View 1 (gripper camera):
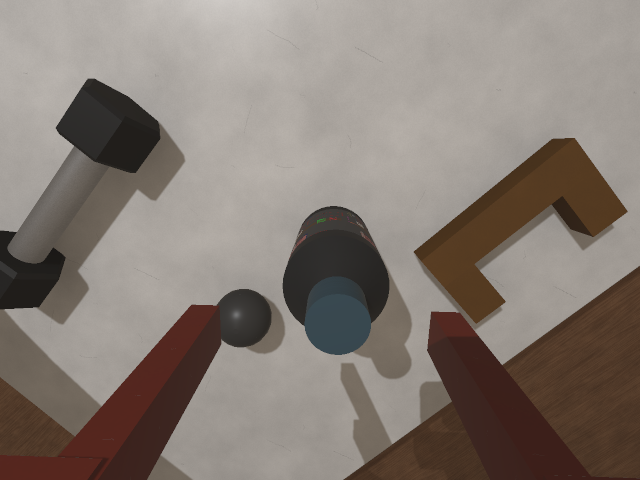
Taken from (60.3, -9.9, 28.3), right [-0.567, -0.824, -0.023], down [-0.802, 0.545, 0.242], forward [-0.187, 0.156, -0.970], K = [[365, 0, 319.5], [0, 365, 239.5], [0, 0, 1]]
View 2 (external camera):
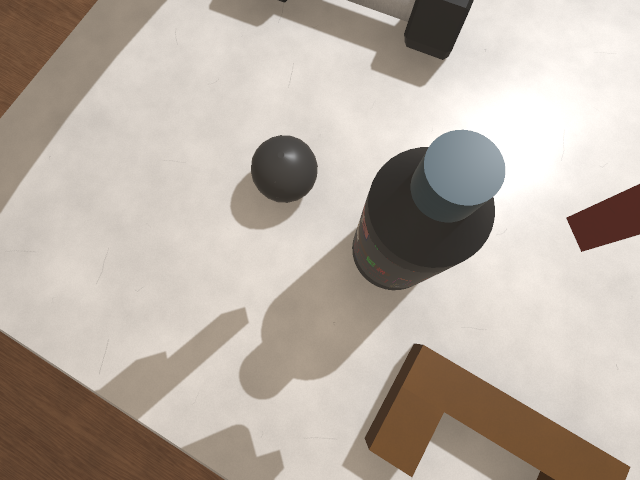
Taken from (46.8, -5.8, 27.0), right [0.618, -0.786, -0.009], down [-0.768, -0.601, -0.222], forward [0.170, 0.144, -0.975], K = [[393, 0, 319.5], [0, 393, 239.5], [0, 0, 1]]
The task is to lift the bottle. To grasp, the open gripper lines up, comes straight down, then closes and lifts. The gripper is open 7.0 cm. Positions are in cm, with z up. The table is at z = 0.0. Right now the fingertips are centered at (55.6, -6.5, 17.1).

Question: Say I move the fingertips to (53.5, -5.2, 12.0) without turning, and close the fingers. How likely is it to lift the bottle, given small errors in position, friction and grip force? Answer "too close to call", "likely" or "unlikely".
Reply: too close to call
